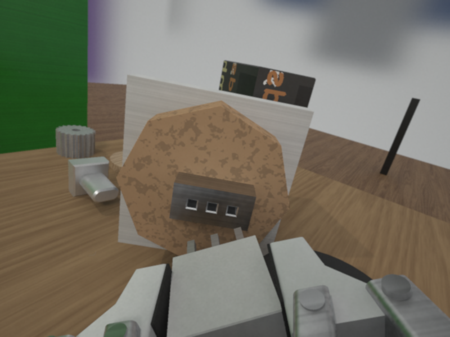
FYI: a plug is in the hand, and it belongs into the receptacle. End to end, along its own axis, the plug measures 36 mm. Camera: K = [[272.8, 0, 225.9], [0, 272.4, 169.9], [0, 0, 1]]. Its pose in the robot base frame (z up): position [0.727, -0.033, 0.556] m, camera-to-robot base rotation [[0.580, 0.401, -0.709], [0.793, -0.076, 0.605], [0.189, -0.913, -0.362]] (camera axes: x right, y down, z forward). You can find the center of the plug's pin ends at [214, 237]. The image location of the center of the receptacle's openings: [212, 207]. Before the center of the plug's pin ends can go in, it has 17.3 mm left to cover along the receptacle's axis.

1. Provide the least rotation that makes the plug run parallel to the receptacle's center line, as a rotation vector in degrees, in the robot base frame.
[0, 0, -8]
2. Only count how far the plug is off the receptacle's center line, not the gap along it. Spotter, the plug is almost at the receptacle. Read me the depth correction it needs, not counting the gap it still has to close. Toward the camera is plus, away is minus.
+1.2 mm
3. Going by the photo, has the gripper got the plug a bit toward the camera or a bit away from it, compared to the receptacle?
A bit away from the camera, 1.2 mm.
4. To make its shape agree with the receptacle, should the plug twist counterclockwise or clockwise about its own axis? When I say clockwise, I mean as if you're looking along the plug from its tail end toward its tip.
Clockwise
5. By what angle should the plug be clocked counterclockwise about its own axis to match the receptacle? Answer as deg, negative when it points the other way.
-24
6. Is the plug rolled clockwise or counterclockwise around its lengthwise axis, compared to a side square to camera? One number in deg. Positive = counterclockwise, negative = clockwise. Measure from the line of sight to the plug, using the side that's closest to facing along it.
7
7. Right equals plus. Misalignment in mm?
2.0 mm
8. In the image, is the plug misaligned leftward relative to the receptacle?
No
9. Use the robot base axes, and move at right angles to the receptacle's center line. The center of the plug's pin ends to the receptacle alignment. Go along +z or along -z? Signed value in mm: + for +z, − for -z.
1.0
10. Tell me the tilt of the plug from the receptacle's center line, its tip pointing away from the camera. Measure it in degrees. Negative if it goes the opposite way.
-1
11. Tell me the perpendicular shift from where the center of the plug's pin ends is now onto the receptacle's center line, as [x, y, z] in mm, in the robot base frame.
[-1.2, -1.7, 1.0]
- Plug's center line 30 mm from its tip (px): [226, 315]
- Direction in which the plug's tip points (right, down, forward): [-0.13, -0.39, 0.91]
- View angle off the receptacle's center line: 30°
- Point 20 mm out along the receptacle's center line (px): [208, 238]
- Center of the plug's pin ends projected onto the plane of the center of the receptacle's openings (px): [216, 210]
